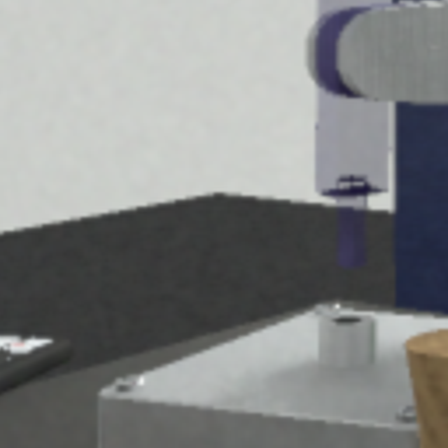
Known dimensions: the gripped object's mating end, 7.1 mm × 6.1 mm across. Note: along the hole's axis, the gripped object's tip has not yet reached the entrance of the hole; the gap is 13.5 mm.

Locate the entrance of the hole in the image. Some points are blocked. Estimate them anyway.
[347, 320]

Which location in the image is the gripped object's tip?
[351, 263]

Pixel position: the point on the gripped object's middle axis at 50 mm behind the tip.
[353, 47]

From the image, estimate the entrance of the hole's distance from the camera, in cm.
43.4 cm

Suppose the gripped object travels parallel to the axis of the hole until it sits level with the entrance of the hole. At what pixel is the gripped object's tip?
[352, 321]

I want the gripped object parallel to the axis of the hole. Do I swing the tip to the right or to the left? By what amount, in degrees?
Right, 1.2°

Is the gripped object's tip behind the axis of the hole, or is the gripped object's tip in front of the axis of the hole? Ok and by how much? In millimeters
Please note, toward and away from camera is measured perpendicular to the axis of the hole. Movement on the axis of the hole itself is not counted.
Hard to tell from this view: probably between 9 mm in front and 6 mm behind. I'd look again from closer, or from another side.

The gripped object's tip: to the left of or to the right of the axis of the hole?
Right

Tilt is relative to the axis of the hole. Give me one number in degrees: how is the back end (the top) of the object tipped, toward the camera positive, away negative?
+5.4°

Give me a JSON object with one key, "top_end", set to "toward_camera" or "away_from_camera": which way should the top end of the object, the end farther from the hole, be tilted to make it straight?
{"top_end": "away_from_camera"}

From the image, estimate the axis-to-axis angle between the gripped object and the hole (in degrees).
5.5°

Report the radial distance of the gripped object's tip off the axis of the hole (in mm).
2 mm
